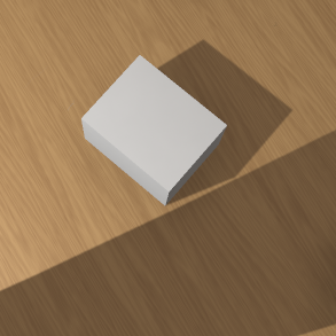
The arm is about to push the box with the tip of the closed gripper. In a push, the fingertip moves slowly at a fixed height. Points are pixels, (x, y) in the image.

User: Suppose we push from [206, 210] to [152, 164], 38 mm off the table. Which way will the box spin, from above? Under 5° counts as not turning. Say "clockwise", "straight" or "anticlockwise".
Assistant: clockwise
